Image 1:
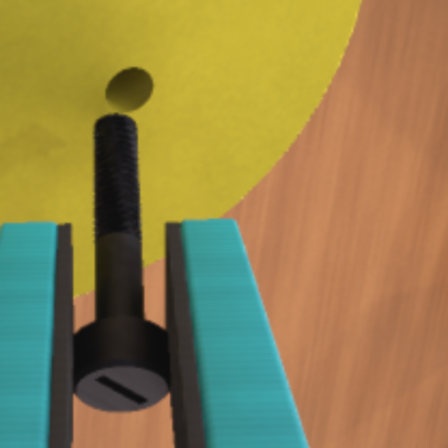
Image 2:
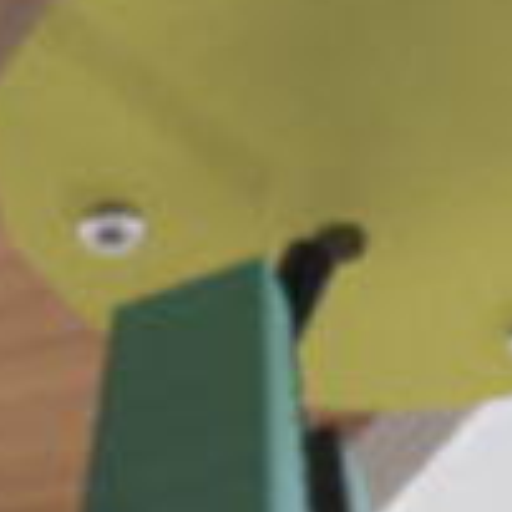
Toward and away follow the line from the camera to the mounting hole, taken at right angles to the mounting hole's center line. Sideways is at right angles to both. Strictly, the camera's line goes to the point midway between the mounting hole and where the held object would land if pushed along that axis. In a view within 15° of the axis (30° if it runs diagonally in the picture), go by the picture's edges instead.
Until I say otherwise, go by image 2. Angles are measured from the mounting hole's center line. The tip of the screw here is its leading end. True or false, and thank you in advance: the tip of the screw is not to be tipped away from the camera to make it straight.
True

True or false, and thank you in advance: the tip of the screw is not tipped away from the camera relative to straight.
False

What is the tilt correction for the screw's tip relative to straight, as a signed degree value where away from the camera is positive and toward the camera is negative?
-12.5°

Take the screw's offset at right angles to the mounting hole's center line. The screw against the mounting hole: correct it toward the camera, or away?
away

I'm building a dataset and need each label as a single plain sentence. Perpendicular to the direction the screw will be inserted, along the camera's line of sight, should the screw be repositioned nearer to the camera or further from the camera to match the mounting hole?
It should be repositioned further from the camera.

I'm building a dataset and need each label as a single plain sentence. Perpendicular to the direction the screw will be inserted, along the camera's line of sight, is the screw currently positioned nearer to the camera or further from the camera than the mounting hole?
It is positioned nearer to the camera.

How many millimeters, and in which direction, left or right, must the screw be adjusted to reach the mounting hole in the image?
2.2 mm, right

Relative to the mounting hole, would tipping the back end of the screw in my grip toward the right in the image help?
Yes
